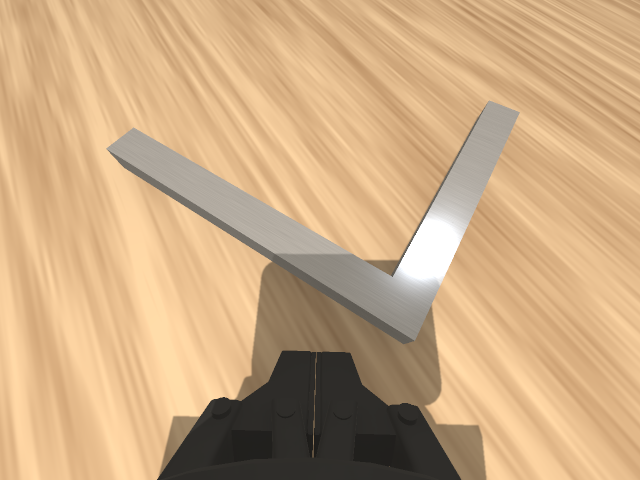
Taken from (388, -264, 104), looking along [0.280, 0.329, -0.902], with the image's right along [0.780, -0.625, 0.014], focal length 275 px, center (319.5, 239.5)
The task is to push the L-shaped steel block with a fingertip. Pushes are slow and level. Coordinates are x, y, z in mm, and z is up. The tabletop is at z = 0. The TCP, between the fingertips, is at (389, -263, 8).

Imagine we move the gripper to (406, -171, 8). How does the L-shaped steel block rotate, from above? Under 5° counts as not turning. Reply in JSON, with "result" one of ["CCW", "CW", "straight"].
{"result": "CW"}

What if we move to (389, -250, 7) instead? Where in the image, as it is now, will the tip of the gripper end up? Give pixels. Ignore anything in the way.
(292, 331)
